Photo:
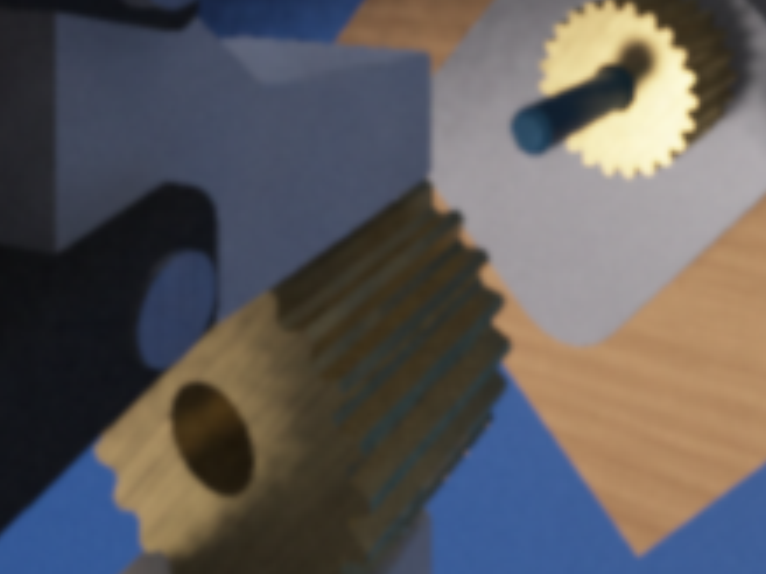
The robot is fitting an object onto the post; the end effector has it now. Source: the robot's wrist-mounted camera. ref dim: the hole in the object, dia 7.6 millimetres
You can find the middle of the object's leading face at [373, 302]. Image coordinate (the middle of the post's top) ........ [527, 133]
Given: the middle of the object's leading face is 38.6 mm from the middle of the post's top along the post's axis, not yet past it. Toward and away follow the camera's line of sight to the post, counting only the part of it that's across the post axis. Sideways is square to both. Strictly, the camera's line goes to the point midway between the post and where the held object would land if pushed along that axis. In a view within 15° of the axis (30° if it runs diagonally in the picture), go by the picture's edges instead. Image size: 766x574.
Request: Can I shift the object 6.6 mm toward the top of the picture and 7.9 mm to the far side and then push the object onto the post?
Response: Not yet. Tilt the object's back end 5 degrees toward the top of the picture, pivoting on its leading end. Then make that move, and guide it straight on.
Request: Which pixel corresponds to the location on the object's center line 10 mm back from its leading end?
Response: [285, 376]
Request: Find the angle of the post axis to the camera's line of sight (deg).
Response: 38
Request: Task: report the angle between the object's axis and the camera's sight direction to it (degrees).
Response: 48
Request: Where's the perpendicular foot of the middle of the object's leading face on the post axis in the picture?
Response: [286, 259]
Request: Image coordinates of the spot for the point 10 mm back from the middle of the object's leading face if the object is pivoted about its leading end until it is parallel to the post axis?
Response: [277, 365]
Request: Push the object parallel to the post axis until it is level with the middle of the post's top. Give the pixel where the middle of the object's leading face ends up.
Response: [600, 156]
